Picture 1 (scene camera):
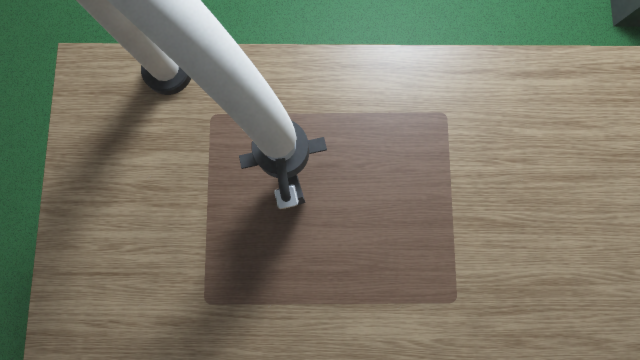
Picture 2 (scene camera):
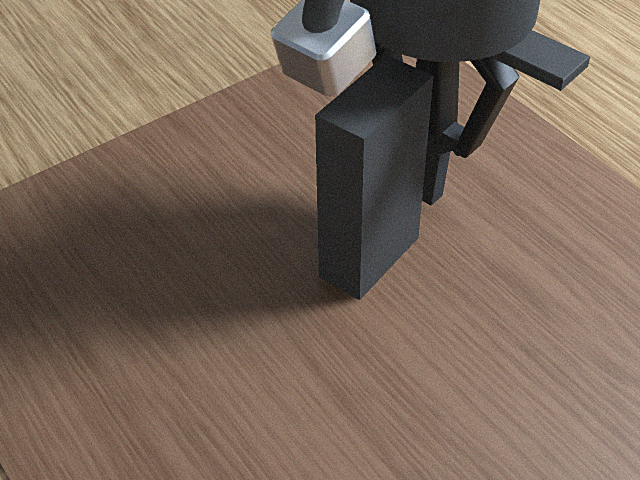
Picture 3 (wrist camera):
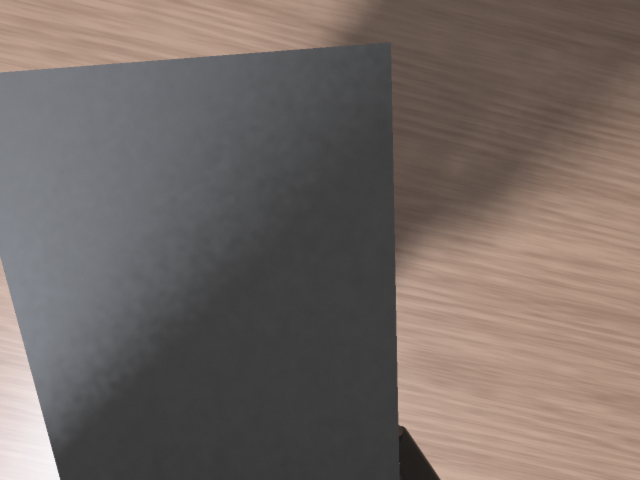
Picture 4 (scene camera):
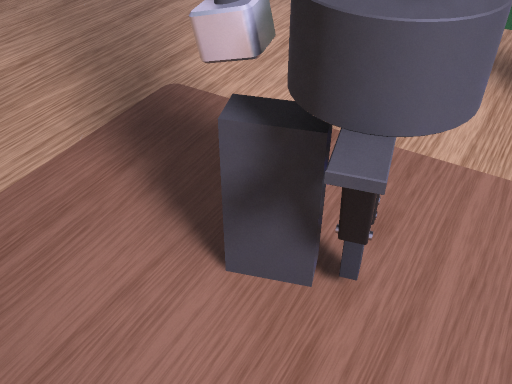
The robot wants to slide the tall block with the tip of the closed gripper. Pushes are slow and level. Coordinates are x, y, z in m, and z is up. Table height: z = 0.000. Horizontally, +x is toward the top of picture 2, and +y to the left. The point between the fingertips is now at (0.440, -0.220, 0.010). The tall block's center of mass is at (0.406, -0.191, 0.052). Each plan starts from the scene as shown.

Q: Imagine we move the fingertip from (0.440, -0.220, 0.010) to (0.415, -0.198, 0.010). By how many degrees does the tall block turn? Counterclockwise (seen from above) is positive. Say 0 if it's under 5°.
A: 0

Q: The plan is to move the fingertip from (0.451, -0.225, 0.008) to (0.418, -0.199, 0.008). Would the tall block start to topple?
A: No.

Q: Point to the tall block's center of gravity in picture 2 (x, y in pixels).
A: (372, 182)

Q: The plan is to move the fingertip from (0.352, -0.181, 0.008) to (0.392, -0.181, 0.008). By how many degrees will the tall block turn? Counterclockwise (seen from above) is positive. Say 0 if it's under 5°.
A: -16
